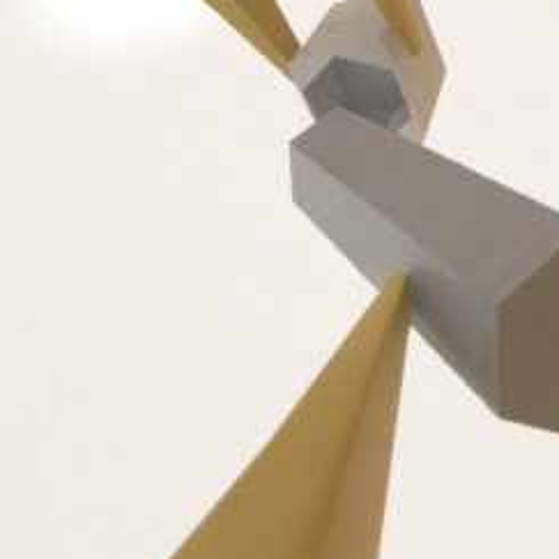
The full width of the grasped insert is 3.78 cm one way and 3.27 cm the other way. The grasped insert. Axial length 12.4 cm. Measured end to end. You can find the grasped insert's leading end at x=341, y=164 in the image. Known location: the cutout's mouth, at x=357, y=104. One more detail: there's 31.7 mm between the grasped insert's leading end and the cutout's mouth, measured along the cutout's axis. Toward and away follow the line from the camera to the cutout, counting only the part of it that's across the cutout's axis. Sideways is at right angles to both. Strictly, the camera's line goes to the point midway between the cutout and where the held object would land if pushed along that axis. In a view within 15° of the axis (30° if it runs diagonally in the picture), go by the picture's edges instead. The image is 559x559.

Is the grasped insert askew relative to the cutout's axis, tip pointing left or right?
left
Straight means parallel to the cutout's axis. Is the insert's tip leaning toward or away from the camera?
It's leaning away from the camera.
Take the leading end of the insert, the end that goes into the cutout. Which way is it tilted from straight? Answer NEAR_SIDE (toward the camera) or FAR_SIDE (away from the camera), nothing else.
FAR_SIDE
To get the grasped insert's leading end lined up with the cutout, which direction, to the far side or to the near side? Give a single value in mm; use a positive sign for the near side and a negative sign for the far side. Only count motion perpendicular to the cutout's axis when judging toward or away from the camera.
0.7
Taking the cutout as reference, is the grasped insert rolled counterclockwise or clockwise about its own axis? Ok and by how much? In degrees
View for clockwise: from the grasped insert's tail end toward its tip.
clockwise, 21°
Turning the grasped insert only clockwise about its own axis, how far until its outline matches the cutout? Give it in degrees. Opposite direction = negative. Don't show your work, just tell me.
-21
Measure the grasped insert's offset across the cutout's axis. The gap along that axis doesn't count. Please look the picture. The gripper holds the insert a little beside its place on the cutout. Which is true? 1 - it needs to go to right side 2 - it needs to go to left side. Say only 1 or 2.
2
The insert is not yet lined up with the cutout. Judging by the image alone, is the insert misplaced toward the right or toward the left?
Toward the right
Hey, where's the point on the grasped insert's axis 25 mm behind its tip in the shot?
x=369, y=183
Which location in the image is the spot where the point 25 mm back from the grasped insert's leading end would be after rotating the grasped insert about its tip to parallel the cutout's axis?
x=316, y=216
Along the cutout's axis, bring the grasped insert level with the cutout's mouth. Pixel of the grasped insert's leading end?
x=366, y=110
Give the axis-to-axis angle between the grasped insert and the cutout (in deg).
42°
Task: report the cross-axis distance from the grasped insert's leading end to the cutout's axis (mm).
3.9 mm
